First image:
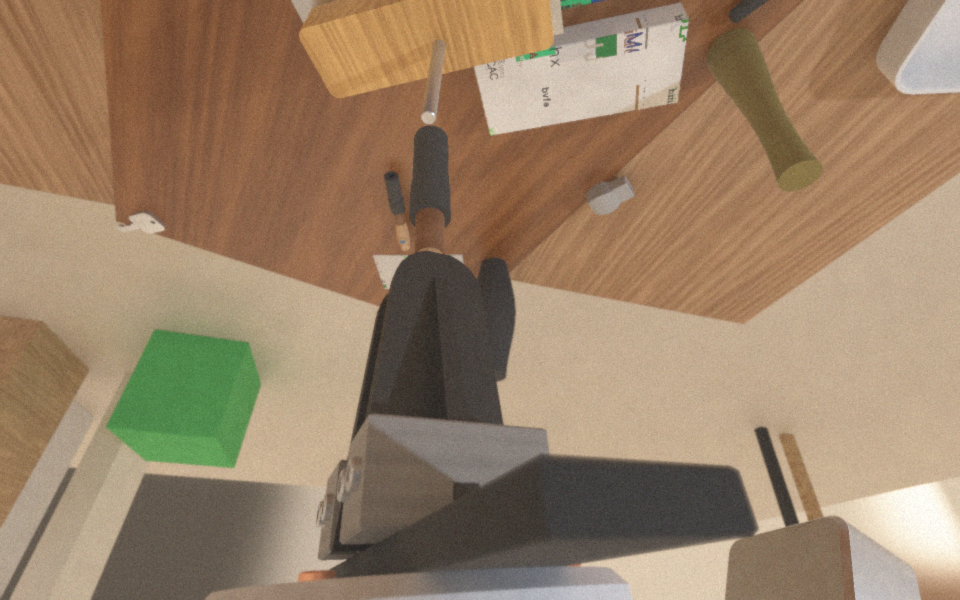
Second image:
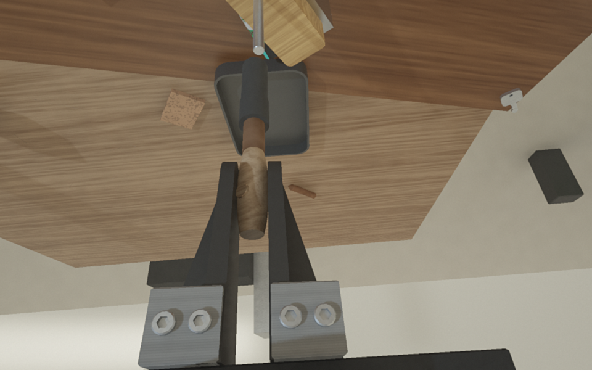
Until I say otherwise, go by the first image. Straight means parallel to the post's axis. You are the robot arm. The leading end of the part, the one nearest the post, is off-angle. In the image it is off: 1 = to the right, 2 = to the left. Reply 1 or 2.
2

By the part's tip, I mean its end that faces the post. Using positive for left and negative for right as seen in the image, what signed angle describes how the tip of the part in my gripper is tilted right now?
4°

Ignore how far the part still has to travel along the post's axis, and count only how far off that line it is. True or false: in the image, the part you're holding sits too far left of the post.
False

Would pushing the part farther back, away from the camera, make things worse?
No

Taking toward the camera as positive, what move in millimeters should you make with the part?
-1.3 mm
